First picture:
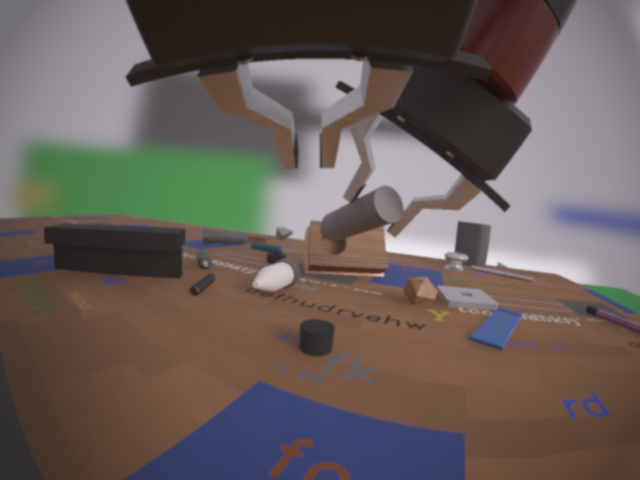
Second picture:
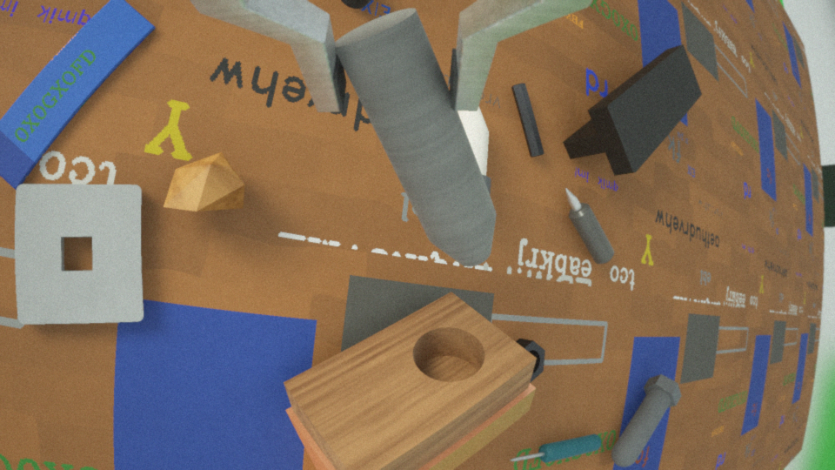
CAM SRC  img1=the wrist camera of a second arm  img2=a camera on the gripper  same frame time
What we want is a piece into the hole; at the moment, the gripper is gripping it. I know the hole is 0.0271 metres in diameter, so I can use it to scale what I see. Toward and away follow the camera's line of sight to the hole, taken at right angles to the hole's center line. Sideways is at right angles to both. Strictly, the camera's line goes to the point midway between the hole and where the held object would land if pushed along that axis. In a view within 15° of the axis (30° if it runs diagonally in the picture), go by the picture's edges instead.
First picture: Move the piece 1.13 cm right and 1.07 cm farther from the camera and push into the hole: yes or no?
No. Swing the piece's back end 21.6° left and 4.5° farther from the camera, pivoting on its tip. Then make that move, and slide it straight in.
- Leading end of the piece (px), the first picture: (325, 230)
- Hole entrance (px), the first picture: (333, 242)
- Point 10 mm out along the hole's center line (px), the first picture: (335, 238)
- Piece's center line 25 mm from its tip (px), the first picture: (340, 224)
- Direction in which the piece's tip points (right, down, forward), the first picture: [-0.45, 0.17, 0.88]
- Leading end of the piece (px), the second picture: (474, 254)
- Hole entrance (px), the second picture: (448, 353)
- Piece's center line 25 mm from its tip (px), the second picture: (450, 197)
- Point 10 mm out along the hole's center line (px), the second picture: (450, 335)
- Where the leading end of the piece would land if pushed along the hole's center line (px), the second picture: (467, 327)
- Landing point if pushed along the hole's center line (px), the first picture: (319, 246)
